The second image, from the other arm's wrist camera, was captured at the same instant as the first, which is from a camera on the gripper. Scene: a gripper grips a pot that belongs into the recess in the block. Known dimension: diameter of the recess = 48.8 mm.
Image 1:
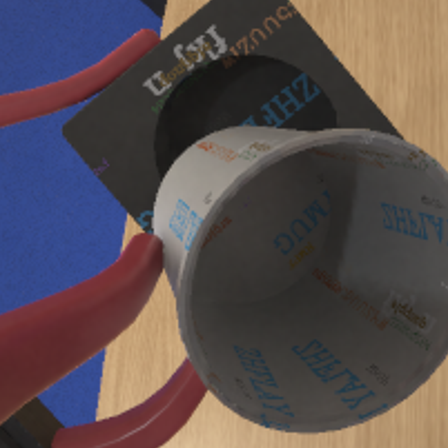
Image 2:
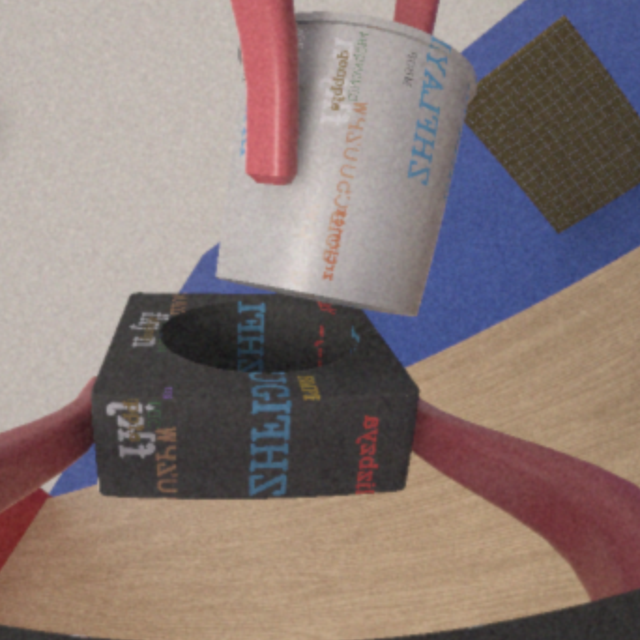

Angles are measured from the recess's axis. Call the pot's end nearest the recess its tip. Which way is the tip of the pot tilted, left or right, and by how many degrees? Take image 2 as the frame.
Left, 9 degrees
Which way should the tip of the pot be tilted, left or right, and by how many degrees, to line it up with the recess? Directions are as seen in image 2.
Right, 9 degrees
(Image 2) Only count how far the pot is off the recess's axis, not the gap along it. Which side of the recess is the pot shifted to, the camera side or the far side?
The camera side, 8.2 mm.
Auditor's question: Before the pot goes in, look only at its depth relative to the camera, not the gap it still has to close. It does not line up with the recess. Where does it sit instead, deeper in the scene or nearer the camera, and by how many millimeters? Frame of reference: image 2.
Nearer the camera, 8.2 mm
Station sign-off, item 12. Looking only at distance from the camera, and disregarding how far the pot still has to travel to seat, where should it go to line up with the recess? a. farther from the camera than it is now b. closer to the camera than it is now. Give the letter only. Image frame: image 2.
a
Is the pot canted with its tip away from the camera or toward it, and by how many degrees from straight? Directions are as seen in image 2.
Tip toward the camera, 19°
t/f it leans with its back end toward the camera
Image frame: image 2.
false
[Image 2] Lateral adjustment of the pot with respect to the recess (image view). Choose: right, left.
Left
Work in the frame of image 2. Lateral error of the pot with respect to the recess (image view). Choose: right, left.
Right
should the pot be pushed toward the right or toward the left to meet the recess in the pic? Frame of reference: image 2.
toward the left
